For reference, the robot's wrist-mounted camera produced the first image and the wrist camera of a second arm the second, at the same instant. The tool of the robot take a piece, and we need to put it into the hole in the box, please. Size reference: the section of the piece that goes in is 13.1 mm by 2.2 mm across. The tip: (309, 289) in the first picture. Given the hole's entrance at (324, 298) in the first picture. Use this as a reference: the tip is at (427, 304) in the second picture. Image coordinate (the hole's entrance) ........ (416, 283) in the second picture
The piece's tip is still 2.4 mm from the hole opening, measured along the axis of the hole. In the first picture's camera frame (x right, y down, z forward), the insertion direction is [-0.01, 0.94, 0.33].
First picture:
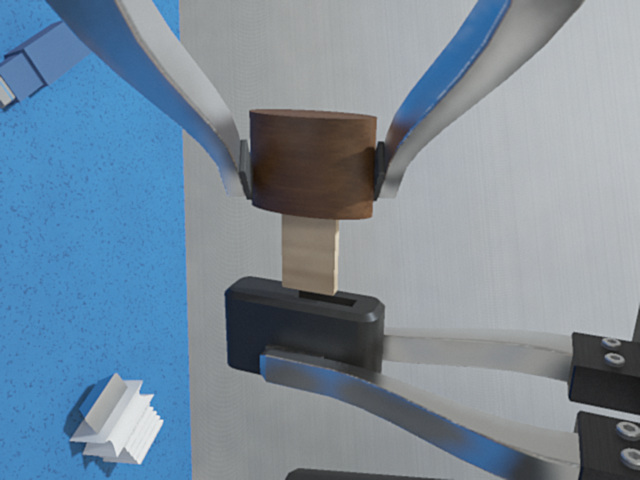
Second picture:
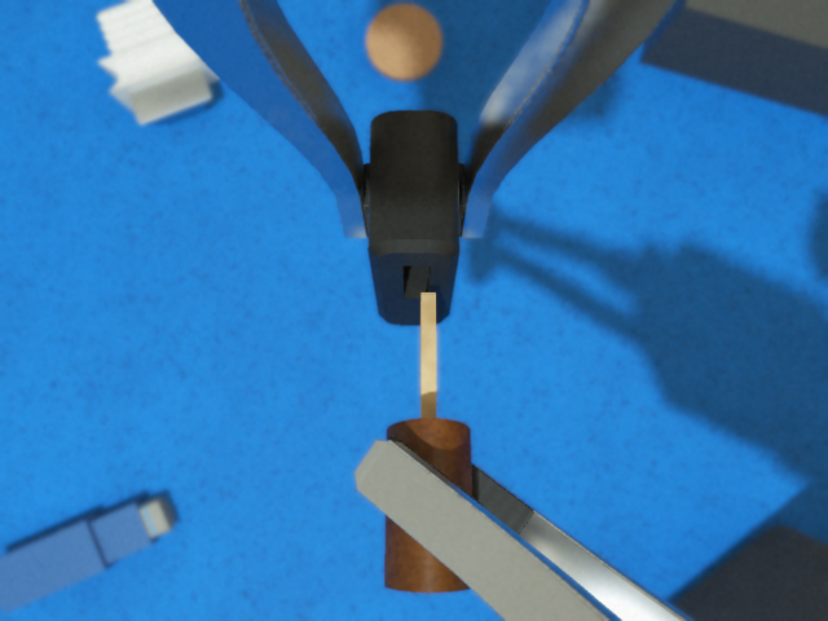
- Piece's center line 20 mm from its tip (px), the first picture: (310, 207)
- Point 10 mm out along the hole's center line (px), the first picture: (325, 258)
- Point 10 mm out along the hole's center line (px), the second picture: (416, 347)
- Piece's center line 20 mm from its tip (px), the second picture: (428, 435)
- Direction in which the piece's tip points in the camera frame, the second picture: [0.00, -0.96, 0.29]
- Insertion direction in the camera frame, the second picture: [0.00, -0.96, 0.29]
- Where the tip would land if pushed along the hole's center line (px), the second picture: (427, 289)
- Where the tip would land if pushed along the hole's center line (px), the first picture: (309, 298)
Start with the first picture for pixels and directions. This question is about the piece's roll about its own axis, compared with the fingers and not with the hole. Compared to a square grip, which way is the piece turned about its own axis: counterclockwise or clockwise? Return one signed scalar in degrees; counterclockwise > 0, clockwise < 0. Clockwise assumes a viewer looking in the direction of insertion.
-21
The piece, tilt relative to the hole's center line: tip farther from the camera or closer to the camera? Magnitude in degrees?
0°
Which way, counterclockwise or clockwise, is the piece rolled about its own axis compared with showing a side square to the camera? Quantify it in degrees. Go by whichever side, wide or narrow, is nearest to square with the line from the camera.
22° clockwise
